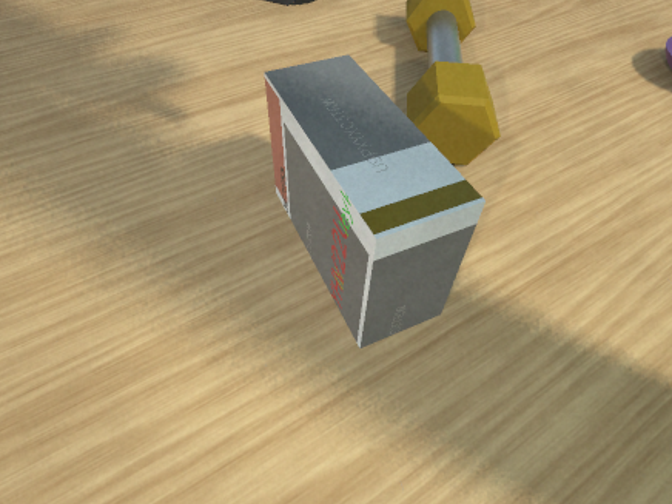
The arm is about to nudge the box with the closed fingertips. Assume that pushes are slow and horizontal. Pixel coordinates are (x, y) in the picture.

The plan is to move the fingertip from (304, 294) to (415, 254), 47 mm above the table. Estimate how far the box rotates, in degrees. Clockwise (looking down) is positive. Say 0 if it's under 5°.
-26
